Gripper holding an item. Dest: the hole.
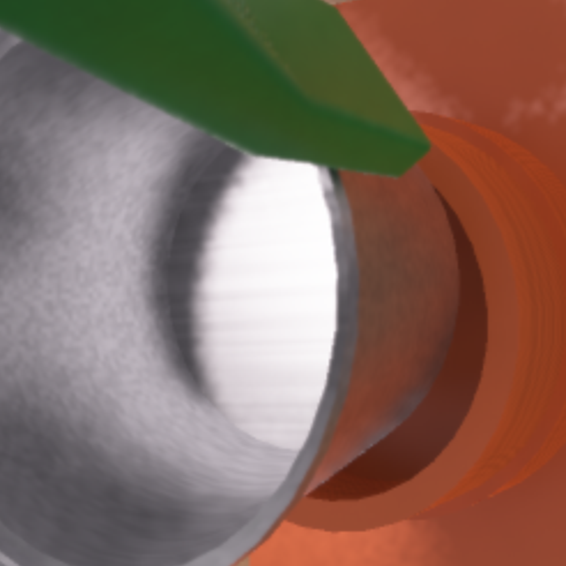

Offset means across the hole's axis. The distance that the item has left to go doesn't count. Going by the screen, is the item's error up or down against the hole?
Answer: The error is up on the screen.
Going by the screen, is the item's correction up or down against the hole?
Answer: The correction is down on the screen.
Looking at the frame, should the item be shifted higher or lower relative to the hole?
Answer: Lower
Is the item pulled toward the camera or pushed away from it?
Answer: pulled
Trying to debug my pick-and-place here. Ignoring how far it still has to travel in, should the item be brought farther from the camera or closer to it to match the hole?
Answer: Farther
